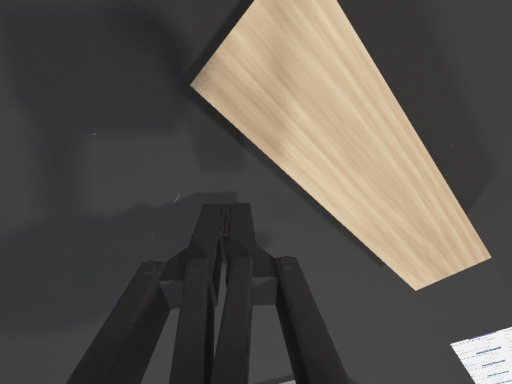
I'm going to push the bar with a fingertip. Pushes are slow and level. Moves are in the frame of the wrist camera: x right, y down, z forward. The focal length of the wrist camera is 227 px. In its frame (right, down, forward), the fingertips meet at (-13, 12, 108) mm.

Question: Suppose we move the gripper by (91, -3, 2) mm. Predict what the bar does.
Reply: It slides, and turns counterclockwise by about 20° (seen from above).

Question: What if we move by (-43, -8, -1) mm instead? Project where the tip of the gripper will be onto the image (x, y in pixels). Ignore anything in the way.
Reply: (136, 200)
